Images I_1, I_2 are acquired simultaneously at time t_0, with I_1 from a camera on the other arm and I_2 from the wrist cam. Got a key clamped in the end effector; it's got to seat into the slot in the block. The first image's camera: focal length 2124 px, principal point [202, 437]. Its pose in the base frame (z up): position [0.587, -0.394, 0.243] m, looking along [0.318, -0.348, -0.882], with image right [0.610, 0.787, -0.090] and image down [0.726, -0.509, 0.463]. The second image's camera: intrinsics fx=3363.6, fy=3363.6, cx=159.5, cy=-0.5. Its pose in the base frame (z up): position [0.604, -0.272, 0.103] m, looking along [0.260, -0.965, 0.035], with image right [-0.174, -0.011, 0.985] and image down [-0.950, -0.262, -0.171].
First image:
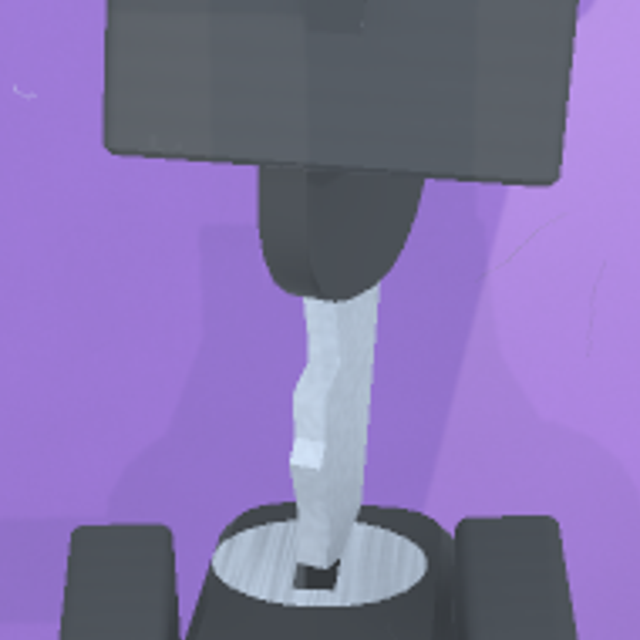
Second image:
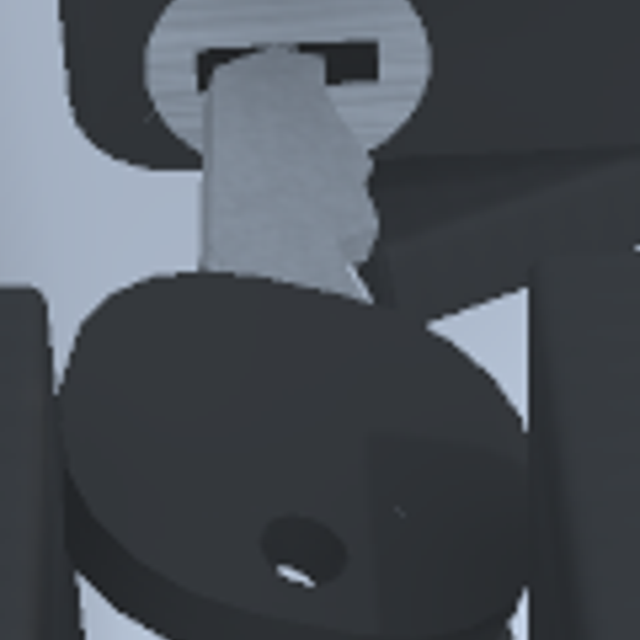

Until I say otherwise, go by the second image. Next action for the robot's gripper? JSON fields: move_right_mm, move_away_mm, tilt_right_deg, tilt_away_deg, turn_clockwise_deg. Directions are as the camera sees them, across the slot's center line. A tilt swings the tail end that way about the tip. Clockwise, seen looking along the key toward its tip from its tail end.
{"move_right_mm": -0.3, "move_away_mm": 0.0, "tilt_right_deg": 2, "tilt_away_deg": 3, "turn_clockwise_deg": -18}
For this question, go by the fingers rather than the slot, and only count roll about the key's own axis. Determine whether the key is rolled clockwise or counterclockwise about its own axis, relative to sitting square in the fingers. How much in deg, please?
clockwise, 18°
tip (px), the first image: [319, 559]
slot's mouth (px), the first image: [319, 561]
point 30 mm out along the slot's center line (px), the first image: [324, 137]
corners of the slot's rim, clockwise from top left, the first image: [304, 533], [345, 535], [334, 591], [291, 589]
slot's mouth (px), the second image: [287, 65]
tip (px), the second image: [293, 68]
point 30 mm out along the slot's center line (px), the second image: [313, 485]
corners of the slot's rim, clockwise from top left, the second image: [194, 49], [378, 38], [379, 81], [197, 92]
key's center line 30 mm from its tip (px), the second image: [293, 463]
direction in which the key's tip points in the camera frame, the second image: [0.03, -0.58, 0.82]
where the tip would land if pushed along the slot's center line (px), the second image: [292, 65]
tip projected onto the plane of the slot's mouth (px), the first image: [319, 563]
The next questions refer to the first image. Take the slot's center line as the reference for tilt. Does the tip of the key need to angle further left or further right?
Further right
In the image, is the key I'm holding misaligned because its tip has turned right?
No
